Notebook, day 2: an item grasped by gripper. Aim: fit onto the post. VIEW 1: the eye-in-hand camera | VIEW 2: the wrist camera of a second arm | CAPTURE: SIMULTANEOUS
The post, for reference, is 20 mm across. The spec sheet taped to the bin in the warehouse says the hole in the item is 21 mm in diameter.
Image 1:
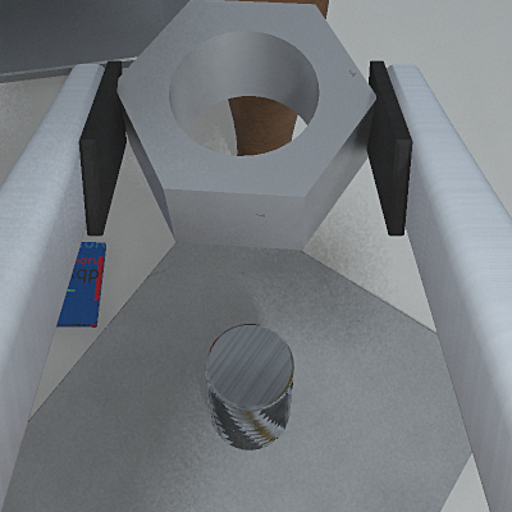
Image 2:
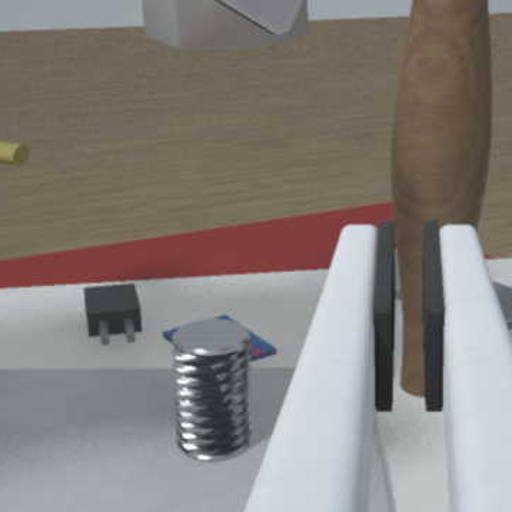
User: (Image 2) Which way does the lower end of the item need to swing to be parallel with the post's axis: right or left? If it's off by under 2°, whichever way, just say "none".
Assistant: left
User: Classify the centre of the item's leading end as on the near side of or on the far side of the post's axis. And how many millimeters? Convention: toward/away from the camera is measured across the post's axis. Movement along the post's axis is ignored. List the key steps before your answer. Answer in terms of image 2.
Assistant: Image 2: lower end at (227, 36), post at (211, 334)
Image 1: lower end at (247, 152), post at (250, 364)
Let g be the gap along the axis, d the offset away from image 2's camera, and s the offset to the right in image 2
s ≈ 5.7 mm
In image 2 it looks 68.1 mm out along the axis: 0.9 g + 0.43 d - 0.01 s = 68.1
In image 1 it looks -0.7 mm across the axis (right is positive): -0.86 d + 0.5 s = -0.7
Solving: g = 73.8 mm, d = 4.1 mm
=> far side, 4.1 mm
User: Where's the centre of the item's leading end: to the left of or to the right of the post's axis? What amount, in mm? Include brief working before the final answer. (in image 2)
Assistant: Lower end at (227, 36), post at (211, 334)
Gap along the axis ≈ 73.6 mm
Pushed straight on, it lands at (233, 326)
Its miss has a component of 22.5 px right
Scale that way ≈ 3.98 px/mm
Offset = 22.5 / 3.98 = 5.7 mm
=> right, 5.7 mm
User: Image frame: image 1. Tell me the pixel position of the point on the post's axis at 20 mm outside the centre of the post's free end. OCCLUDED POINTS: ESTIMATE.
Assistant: (250, 328)
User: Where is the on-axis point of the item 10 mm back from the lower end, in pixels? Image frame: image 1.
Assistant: (245, 117)
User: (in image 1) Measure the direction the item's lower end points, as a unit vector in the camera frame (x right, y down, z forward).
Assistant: [0.03, 0.53, 0.85]
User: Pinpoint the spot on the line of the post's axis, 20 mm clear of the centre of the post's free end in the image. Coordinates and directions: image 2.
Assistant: (208, 260)
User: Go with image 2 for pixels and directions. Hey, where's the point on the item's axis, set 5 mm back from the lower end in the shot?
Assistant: (226, 13)
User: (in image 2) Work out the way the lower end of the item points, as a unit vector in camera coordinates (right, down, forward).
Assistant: [0.01, 0.92, 0.40]
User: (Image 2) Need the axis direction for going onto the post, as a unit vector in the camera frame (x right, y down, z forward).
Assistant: [-0.05, 0.92, 0.39]
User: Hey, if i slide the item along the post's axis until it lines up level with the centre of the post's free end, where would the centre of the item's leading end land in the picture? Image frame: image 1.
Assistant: (247, 333)
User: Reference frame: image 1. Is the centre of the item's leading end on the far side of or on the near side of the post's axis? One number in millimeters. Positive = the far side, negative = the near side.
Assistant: 7.0
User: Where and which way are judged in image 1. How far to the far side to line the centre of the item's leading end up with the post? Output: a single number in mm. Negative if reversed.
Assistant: -7.0
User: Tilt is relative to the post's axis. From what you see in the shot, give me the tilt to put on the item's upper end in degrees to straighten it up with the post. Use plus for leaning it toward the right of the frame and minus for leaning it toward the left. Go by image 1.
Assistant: 2°
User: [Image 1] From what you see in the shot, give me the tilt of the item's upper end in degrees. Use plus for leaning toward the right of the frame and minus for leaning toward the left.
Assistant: -2°
